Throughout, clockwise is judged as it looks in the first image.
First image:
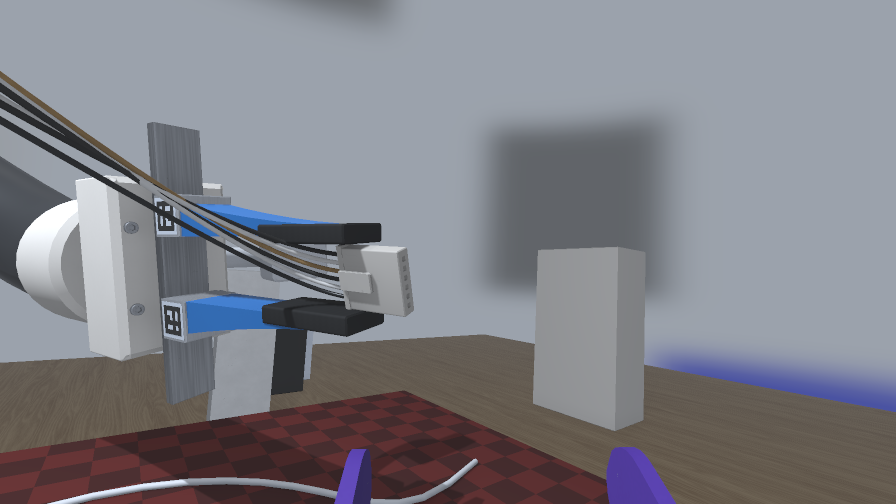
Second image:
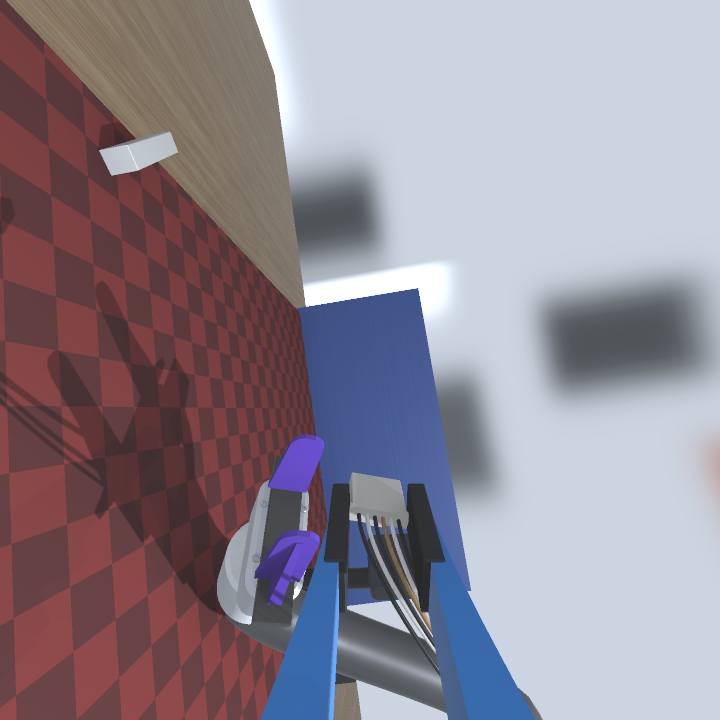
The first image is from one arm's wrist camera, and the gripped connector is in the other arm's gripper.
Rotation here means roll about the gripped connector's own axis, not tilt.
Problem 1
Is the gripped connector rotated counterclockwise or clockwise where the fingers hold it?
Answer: counterclockwise

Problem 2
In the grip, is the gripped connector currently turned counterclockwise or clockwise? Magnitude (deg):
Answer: counterclockwise, 12°
